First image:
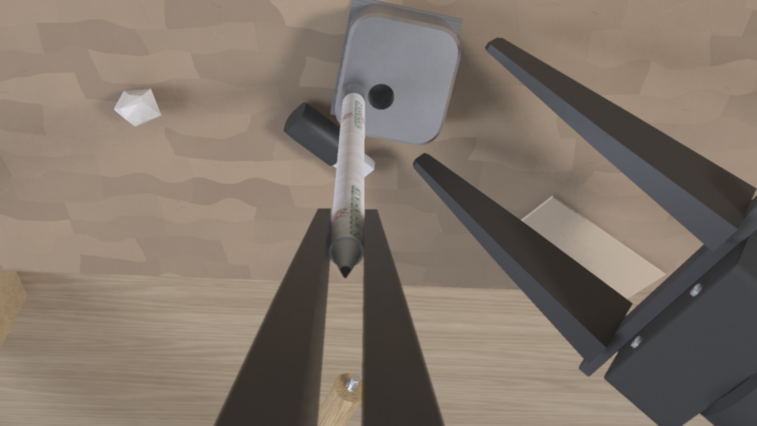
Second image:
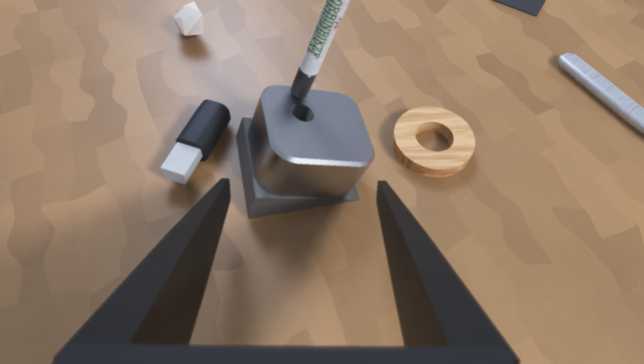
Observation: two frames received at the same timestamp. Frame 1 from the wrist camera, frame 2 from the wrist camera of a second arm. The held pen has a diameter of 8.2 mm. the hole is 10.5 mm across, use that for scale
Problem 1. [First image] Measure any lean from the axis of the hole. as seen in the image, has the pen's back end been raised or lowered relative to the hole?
it's been lowered.
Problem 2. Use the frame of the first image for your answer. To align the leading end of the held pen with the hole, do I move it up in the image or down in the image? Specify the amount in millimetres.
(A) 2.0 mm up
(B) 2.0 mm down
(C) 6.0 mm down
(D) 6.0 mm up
B
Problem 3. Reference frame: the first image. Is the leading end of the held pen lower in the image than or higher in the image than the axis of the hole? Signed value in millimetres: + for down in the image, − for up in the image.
-2.0
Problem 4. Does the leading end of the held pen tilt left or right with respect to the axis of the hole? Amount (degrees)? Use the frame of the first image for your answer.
0 deg
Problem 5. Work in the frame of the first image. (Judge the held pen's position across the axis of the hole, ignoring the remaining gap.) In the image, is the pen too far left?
Yes
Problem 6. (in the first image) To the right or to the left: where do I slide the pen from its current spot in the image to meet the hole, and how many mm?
To the right, 10.6 mm
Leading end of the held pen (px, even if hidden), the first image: [354, 92]
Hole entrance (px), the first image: [381, 96]
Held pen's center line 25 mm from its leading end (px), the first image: [353, 112]
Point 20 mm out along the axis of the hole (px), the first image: [381, 110]
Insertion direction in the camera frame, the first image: [-0.01, -0.40, 0.92]
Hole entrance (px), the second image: [302, 112]
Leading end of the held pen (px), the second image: [298, 93]
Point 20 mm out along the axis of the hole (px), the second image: [319, 78]
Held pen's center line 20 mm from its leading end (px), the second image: [313, 58]
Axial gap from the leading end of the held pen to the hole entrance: 1.1 mm
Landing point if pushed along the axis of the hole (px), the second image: [297, 94]
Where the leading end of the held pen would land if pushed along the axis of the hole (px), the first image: [354, 91]
